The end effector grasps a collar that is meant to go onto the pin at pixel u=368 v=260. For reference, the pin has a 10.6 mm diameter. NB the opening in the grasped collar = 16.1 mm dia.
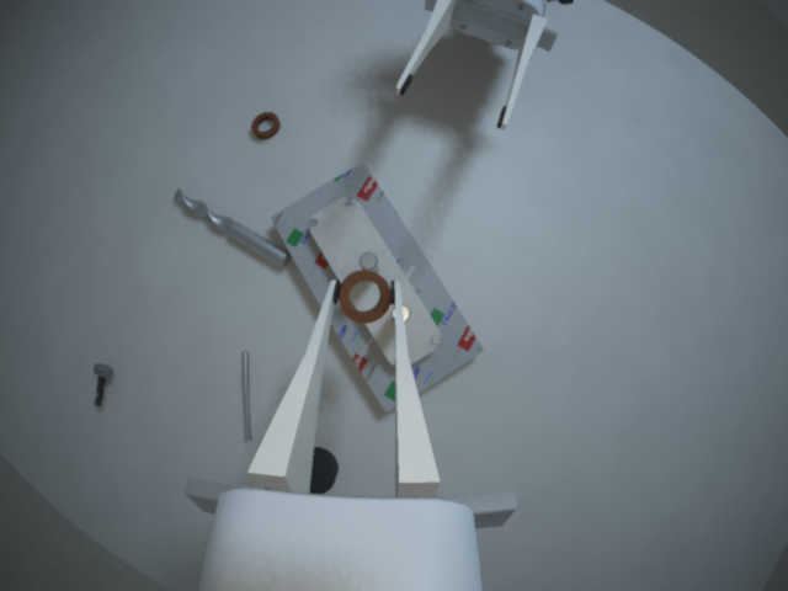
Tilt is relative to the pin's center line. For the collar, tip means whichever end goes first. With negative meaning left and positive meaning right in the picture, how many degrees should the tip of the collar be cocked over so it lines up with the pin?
12°

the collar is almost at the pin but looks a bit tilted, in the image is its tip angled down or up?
its tip is angled up.

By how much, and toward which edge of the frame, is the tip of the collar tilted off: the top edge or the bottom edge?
17° toward the top edge

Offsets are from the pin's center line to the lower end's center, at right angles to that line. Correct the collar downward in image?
No
